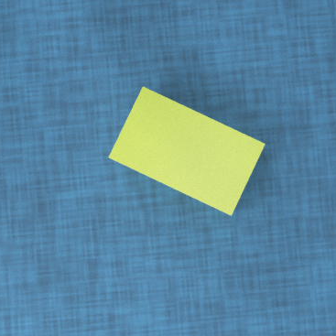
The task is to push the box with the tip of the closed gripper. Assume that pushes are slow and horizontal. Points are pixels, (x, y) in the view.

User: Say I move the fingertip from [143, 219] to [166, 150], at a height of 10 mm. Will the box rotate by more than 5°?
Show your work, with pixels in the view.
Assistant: In the view, it goes mostly up.
The center of mass is at [188, 153].
The push's line passes left of the center of mass.
Pushing up, left of the center of mass, turns it clockwise.
Answer: Yes.
